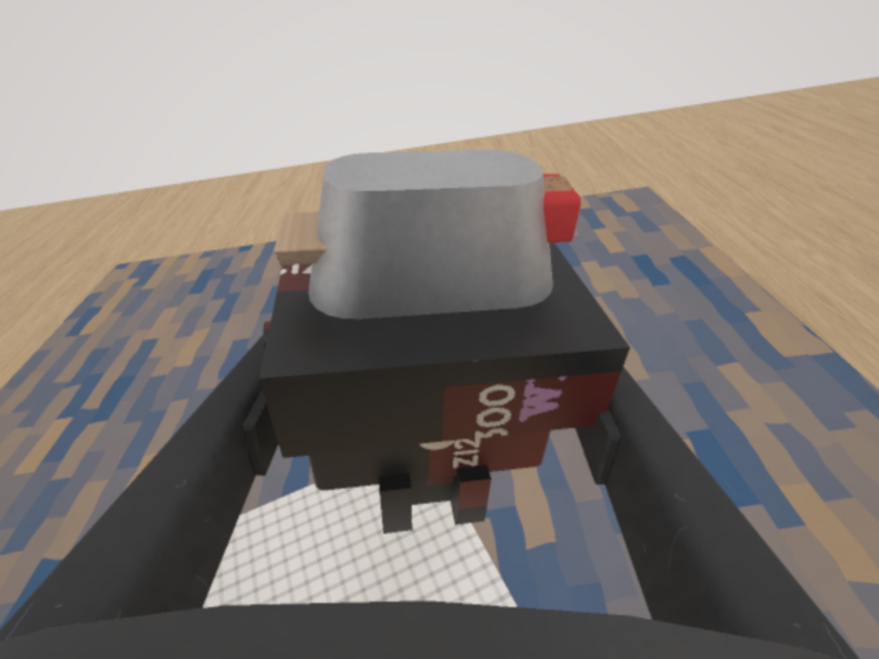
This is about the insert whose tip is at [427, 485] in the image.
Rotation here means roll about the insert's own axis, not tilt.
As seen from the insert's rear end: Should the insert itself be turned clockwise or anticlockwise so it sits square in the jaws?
clockwise
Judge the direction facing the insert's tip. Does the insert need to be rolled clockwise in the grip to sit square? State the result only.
no
